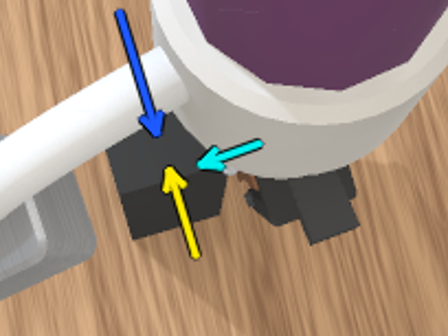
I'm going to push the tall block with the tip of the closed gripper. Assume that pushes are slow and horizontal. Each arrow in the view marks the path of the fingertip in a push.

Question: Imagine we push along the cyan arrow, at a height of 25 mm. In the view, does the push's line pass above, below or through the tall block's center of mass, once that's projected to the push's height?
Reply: Through it

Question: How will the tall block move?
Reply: It slides along with almost no turn.
